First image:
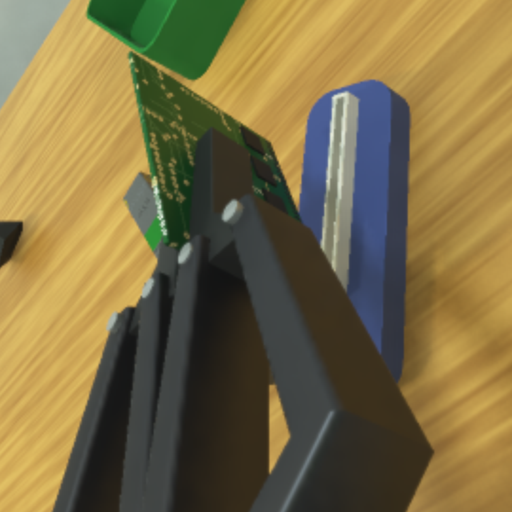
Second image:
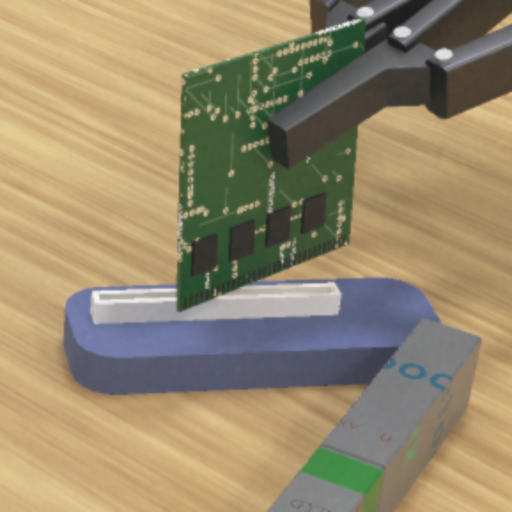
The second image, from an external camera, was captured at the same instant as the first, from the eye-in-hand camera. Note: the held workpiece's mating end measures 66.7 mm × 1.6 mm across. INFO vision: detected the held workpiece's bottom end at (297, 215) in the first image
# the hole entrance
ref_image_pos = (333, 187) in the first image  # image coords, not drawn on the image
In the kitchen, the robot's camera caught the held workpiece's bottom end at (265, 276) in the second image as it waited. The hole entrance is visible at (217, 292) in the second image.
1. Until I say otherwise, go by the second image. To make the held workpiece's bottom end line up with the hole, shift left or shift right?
left
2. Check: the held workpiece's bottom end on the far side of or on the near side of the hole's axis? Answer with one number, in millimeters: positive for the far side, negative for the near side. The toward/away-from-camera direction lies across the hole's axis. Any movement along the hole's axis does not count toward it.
-3.3
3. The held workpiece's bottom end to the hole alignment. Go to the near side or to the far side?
far side
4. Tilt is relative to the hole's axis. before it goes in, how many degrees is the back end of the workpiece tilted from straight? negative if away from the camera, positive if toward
-4°
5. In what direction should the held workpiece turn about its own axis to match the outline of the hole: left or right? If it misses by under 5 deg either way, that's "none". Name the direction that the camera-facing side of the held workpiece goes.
left
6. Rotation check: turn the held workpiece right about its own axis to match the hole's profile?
no
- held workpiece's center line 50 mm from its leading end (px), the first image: (192, 158)
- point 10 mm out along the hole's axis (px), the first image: (314, 179)
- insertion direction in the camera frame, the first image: [0.72, 0.31, 0.62]
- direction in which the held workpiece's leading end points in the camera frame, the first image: [0.65, 0.37, 0.66]
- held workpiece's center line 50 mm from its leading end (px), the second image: (274, 108)
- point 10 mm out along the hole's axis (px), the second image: (221, 261)
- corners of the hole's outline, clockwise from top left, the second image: (98, 293), (331, 285), (334, 291), (100, 299)
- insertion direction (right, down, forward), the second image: [-0.06, 0.82, 0.57]
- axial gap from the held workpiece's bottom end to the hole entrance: 8.8 mm
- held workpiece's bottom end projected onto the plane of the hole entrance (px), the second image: (261, 303)
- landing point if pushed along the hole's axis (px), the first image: (314, 221)
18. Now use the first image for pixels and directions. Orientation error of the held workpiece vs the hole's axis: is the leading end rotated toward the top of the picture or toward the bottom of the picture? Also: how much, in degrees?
down, 5 deg
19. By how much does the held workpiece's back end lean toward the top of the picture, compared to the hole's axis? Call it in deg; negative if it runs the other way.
5
